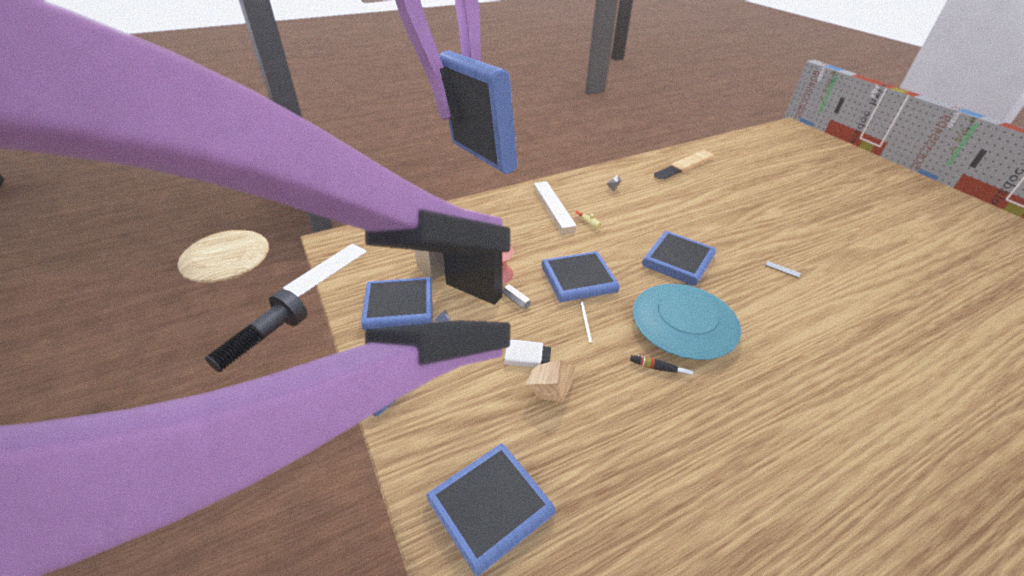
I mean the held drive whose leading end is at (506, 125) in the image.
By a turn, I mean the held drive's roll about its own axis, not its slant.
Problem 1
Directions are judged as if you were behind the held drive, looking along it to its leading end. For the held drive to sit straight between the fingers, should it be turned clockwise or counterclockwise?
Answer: Counterclockwise

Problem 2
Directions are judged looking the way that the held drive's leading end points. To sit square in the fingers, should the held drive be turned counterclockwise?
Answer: Yes

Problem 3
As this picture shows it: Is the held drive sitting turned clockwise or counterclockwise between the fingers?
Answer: Counterclockwise

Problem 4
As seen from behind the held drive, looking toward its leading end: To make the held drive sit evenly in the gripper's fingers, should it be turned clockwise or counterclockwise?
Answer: Counterclockwise
